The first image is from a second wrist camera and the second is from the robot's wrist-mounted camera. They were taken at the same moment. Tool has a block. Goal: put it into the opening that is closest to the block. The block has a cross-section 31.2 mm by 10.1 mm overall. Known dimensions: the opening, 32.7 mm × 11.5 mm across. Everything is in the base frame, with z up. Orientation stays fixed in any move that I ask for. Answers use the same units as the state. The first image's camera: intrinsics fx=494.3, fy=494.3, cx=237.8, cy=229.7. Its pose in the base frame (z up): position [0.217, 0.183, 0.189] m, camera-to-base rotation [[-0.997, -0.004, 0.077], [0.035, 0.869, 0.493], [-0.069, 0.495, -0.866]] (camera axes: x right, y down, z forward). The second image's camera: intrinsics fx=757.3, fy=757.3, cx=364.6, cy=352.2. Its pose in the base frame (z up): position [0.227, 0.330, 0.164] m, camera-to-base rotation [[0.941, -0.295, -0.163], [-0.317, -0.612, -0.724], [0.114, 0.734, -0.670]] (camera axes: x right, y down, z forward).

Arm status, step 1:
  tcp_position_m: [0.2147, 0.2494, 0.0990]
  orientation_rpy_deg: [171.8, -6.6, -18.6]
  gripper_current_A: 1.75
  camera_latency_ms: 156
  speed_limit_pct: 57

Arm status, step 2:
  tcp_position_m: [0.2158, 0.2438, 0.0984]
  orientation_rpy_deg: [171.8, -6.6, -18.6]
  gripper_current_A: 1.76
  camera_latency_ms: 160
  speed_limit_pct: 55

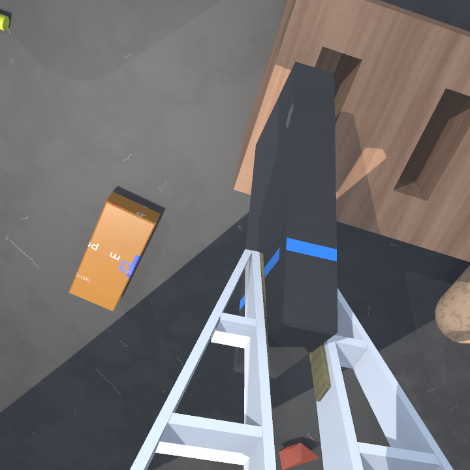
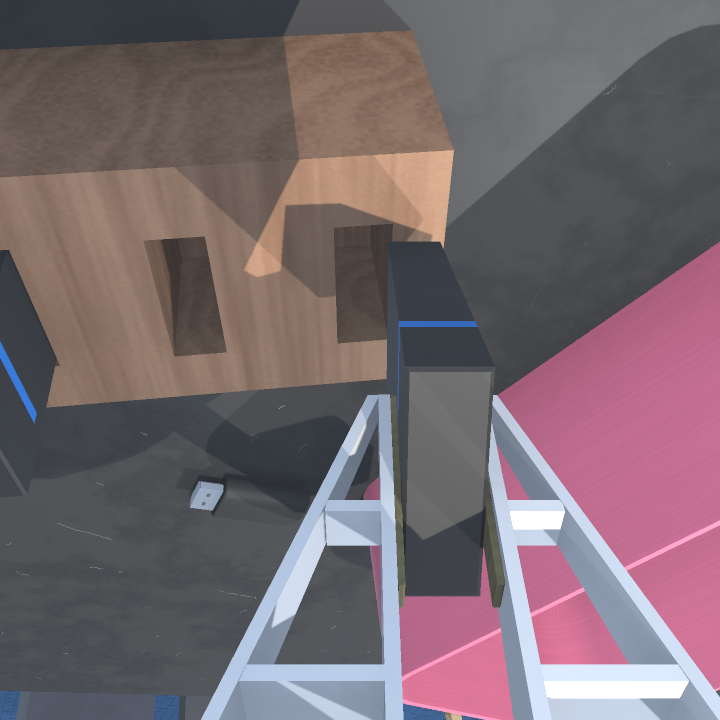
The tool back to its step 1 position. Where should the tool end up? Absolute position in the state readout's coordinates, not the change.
[0.2147, 0.2494, 0.0990]
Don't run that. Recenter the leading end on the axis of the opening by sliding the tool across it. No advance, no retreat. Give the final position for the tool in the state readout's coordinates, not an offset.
[0.2074, 0.2466, 0.0984]
